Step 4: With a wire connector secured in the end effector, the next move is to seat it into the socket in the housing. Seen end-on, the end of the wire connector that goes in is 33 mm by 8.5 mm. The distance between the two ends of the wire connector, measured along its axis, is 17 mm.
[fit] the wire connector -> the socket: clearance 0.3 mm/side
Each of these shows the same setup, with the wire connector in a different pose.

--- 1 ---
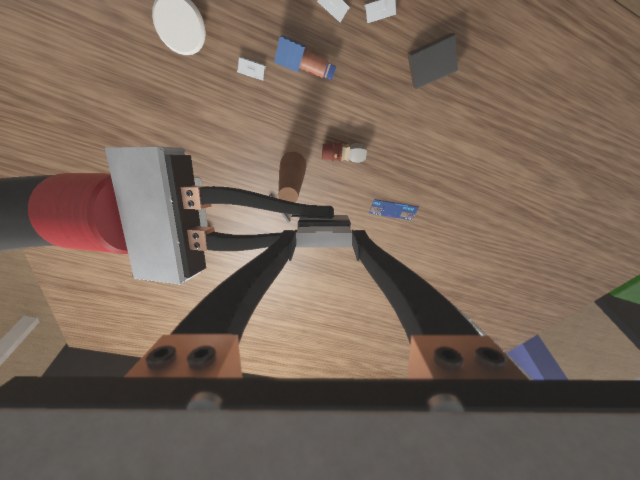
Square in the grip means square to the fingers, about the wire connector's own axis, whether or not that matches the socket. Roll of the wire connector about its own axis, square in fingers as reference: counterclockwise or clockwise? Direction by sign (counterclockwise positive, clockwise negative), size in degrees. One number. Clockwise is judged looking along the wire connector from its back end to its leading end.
0
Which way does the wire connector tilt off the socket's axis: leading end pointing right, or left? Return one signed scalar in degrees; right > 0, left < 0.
0
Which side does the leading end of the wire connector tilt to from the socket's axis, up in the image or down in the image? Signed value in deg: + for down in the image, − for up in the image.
0
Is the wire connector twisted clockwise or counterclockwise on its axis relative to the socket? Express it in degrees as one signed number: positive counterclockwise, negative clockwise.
0
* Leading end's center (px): [324, 232]

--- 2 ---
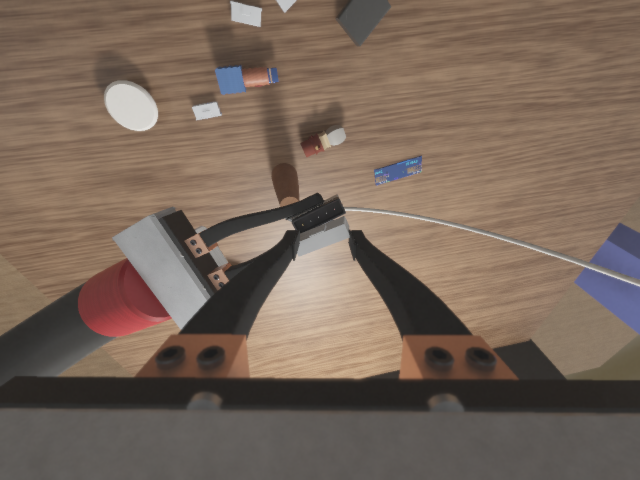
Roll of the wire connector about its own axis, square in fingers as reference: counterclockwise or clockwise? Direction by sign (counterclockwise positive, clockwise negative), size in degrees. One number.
25
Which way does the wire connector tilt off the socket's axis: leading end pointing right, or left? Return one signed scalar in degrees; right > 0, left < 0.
7
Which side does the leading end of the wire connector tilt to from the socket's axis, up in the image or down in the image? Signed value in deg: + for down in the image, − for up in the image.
-7
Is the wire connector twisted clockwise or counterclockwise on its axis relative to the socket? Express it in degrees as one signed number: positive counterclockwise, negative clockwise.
-1
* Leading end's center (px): [324, 230]

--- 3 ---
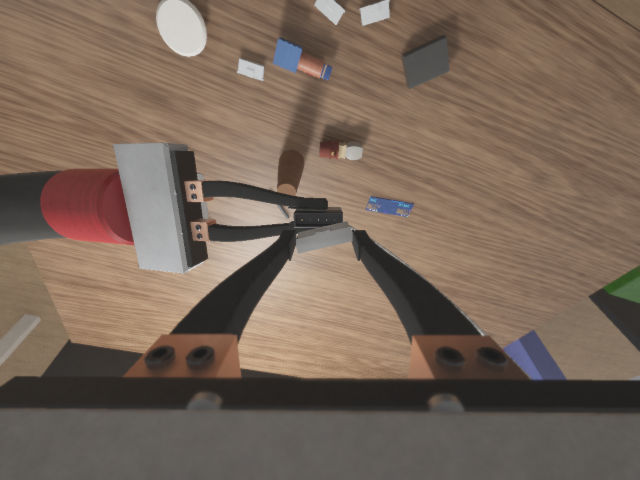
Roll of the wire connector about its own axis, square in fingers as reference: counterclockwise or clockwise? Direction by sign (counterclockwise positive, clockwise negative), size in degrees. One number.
13
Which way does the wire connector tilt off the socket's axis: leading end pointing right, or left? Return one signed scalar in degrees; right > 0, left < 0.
0
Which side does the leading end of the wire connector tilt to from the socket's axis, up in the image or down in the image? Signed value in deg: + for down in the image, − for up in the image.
0
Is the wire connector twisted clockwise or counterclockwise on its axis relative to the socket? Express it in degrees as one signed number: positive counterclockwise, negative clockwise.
13
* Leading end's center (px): [324, 232]

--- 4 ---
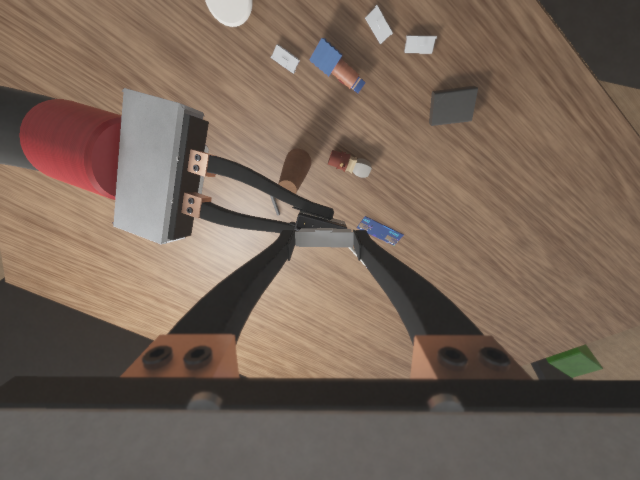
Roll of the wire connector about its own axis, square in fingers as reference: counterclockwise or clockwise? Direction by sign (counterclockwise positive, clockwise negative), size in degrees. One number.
0
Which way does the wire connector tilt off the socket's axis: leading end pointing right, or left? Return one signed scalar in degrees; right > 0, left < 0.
4
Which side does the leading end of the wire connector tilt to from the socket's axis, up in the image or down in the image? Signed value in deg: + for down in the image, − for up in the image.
5
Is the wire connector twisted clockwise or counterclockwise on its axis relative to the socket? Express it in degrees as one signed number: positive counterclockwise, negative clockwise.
16
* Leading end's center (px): [325, 235]
